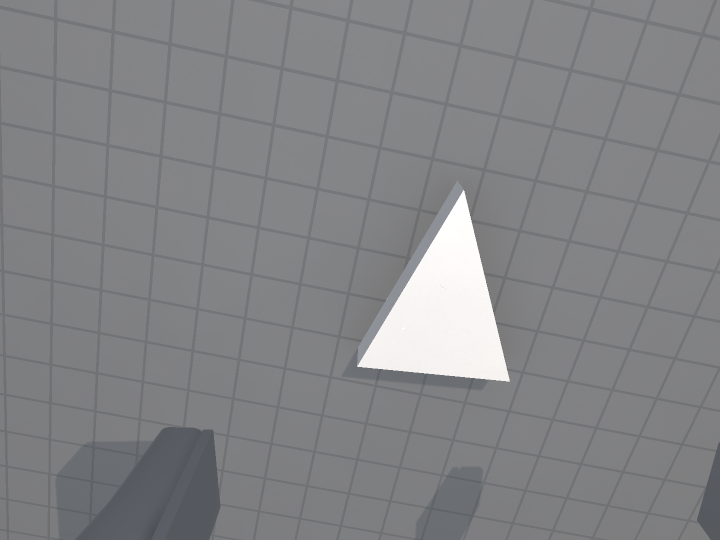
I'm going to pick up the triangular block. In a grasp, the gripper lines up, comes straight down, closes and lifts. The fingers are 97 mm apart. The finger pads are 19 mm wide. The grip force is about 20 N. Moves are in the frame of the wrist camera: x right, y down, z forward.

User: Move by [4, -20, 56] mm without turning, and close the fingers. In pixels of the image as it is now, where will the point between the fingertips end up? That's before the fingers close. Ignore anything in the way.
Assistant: [440, 338]

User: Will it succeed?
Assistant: No.
